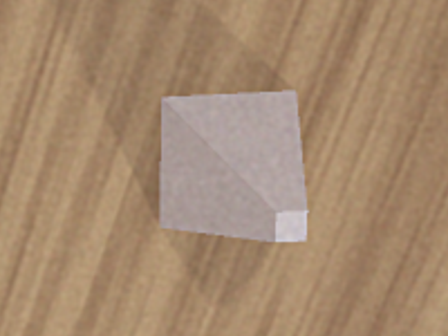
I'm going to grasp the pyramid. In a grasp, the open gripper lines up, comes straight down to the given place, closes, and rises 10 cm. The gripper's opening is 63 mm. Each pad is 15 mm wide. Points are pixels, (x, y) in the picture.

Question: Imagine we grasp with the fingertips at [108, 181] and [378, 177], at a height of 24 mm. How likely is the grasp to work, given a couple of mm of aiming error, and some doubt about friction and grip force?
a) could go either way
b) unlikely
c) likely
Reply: c
